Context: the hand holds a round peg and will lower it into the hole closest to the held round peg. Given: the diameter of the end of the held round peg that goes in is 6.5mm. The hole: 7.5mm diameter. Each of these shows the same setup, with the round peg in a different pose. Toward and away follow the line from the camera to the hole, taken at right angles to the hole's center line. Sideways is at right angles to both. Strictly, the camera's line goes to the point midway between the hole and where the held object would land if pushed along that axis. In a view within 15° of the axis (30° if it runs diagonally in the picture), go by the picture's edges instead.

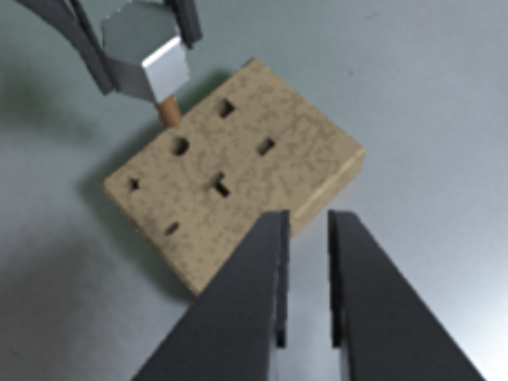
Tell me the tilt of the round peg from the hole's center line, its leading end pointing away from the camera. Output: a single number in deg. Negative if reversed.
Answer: 0
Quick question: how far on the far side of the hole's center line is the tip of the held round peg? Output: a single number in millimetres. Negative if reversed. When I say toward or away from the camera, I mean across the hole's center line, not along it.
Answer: -3.8
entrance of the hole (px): (178, 146)
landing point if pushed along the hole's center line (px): (184, 154)
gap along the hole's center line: 25.5 mm

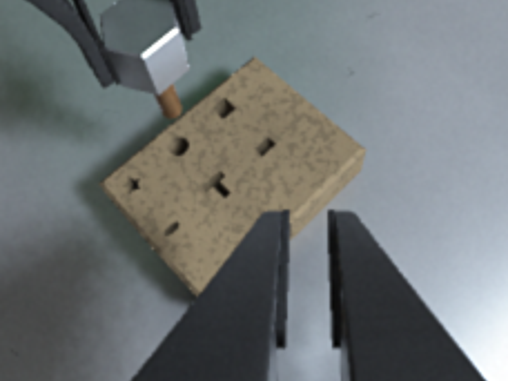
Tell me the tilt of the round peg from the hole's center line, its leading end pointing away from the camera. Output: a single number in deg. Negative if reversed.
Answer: 2
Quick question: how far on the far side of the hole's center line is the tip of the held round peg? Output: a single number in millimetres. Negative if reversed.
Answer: -1.3
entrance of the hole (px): (178, 146)
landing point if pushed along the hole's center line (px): (185, 146)
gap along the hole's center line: 26.5 mm

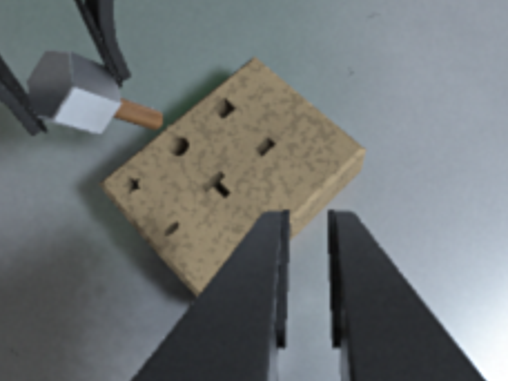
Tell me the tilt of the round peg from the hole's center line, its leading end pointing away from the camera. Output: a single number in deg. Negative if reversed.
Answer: 1
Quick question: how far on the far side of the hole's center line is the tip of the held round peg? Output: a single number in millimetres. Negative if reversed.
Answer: 2.3
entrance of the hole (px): (178, 146)
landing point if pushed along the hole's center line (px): (166, 144)
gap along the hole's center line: 18.3 mm

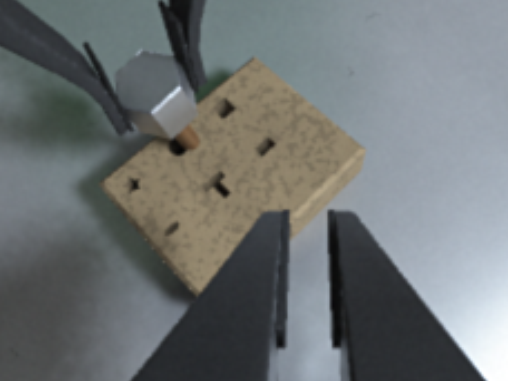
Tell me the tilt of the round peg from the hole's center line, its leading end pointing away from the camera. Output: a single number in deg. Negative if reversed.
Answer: 1
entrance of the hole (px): (178, 146)
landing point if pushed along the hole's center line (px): (191, 144)
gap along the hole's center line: 2.4 mm
